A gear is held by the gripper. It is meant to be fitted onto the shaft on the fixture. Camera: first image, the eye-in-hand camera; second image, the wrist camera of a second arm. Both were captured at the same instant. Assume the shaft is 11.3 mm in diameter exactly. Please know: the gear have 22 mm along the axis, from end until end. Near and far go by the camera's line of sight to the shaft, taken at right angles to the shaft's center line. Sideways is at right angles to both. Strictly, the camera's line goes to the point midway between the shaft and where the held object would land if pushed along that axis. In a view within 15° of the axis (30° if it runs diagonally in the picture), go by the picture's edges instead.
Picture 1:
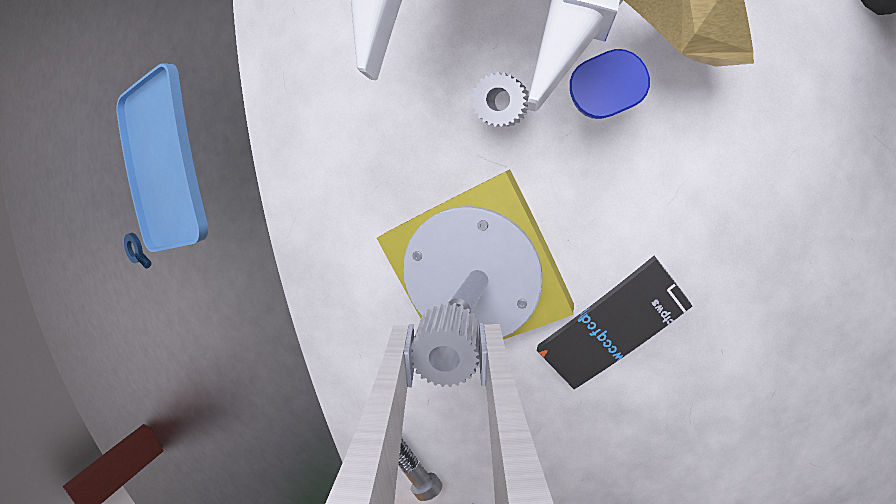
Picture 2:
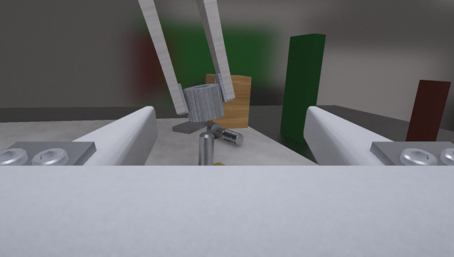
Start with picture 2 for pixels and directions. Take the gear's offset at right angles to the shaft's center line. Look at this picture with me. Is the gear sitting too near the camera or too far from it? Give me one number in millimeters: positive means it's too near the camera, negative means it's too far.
-3.7 mm

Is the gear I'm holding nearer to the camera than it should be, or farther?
It's farther than it should be.

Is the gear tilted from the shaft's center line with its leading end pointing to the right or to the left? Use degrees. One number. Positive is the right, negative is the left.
+12

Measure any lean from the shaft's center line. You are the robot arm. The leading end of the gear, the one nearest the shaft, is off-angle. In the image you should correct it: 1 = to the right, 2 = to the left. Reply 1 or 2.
2

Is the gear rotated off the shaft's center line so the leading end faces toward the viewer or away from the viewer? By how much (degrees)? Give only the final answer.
2 deg away

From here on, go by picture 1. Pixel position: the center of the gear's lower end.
(449, 330)

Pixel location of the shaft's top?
(457, 311)

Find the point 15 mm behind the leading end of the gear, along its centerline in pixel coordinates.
(446, 348)

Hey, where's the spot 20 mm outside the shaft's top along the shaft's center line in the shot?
(443, 332)

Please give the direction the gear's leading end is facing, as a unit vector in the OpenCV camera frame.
[0.10, -0.31, 0.95]

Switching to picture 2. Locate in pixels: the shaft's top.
(206, 133)

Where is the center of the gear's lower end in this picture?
(206, 116)

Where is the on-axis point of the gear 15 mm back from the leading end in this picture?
(203, 97)

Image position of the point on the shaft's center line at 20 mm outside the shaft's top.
(207, 106)

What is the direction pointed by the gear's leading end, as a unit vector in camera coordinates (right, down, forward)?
[0.15, 0.95, 0.28]

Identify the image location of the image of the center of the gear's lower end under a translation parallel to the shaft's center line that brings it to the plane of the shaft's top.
(206, 131)

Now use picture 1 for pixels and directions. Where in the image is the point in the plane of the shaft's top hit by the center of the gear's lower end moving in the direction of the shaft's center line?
(457, 318)
